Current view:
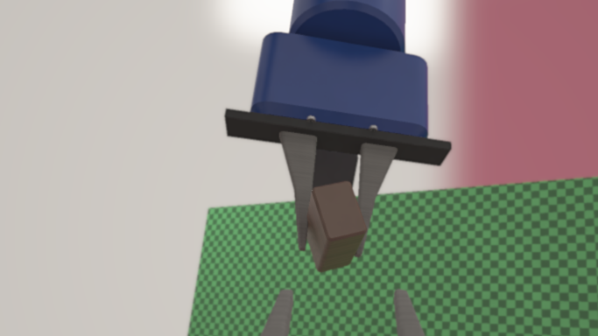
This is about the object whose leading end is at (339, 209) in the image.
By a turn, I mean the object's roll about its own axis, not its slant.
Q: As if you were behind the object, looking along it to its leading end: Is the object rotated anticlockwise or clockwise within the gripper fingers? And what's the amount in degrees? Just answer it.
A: Clockwise, 21°
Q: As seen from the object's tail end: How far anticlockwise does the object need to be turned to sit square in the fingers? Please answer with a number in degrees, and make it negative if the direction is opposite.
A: +21
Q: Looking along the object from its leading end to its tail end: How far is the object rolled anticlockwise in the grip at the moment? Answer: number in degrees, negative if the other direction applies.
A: +21
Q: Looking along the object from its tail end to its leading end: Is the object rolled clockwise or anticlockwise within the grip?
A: Clockwise
